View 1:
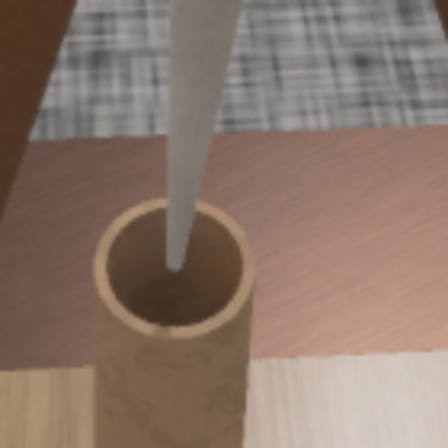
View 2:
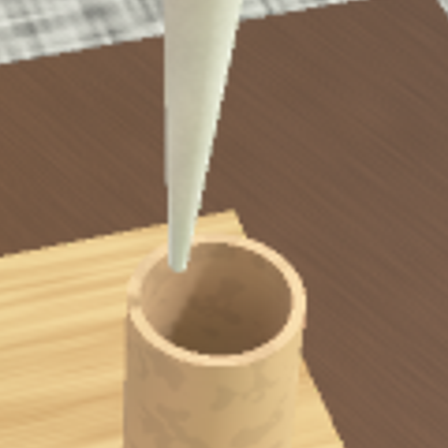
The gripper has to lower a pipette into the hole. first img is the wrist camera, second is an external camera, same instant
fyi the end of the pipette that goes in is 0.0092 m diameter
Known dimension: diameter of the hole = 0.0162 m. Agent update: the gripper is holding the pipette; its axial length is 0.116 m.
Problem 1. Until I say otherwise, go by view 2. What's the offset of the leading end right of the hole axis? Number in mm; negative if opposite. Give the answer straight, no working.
-4.2
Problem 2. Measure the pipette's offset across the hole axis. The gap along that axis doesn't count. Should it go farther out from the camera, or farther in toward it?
Farther out from the camera, 1.2 mm.
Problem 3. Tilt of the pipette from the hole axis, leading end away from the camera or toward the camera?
away
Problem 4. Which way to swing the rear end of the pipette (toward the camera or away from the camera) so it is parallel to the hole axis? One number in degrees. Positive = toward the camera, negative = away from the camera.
-3
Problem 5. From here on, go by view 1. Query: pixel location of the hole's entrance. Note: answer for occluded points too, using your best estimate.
(174, 264)
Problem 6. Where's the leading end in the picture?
(174, 263)
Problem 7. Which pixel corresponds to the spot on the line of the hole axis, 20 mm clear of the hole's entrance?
(178, 144)
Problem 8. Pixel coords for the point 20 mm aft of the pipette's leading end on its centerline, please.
(189, 137)
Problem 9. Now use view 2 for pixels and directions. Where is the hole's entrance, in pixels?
(216, 297)
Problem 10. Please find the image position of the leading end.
(177, 265)
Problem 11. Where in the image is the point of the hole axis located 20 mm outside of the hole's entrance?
(225, 162)
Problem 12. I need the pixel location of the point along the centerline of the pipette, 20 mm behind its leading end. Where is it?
(189, 132)
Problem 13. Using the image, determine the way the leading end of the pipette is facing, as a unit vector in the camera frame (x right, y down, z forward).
[-0.05, 0.71, 0.71]
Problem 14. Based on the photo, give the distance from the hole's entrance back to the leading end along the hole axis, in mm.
5.9
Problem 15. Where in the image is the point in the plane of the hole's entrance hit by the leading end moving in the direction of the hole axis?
(175, 303)
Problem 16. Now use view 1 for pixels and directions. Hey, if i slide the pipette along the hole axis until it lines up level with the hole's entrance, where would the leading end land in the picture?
(173, 298)
